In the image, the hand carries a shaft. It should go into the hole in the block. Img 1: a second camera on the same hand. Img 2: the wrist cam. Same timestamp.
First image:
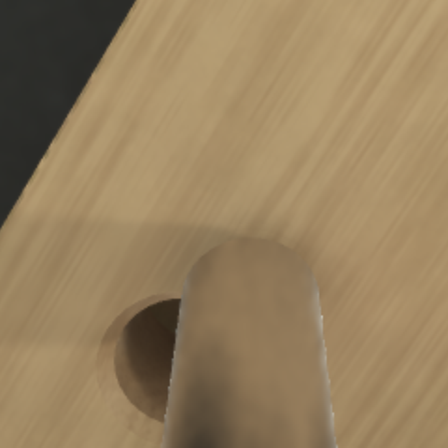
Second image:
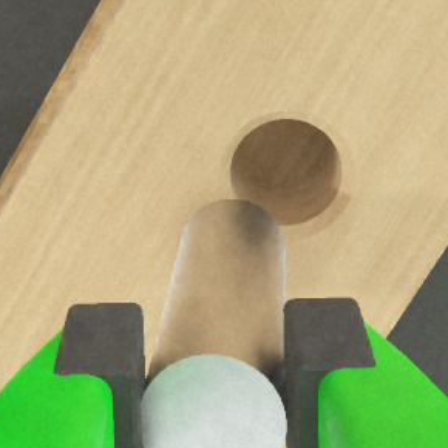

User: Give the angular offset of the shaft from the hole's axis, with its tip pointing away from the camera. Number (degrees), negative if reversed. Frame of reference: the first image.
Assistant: -1
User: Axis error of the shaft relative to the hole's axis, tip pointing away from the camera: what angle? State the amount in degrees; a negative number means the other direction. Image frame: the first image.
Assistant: -1
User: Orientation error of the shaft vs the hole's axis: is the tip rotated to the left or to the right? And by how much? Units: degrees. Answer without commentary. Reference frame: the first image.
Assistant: Left, 4 deg
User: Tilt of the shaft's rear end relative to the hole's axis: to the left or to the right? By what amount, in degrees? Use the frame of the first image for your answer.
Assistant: Right, 4 deg
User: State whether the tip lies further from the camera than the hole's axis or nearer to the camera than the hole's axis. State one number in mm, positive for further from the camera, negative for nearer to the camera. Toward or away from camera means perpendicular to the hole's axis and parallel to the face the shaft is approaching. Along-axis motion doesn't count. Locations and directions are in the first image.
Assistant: -12.3
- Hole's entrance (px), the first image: [182, 371]
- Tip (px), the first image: [250, 301]
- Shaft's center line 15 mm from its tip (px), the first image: [249, 373]
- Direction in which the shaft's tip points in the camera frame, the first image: [-0.06, -0.24, 0.97]
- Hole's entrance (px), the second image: [286, 176]
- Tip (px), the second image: [232, 249]
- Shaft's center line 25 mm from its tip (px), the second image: [224, 316]
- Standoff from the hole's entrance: 2.5 mm
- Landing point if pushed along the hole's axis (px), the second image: [232, 243]
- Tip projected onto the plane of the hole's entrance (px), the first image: [252, 291]
